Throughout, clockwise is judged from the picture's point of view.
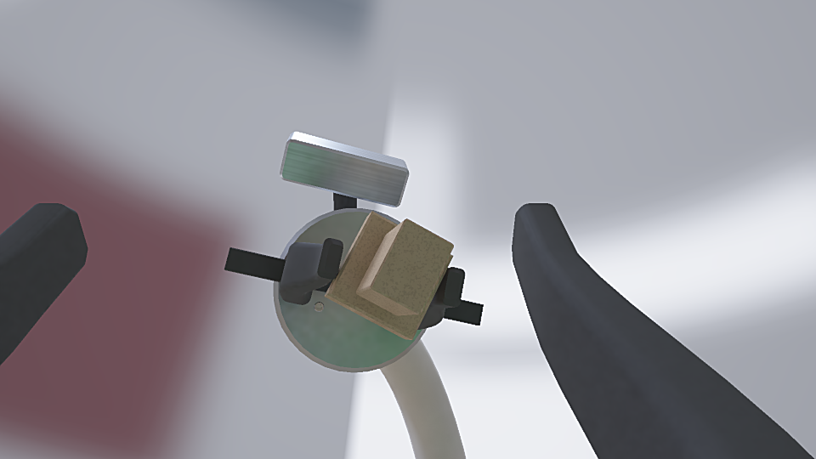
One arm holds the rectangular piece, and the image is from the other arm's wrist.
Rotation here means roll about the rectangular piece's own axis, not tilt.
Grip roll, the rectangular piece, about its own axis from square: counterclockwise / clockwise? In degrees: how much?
clockwise, 16°
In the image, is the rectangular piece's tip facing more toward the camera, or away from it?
toward
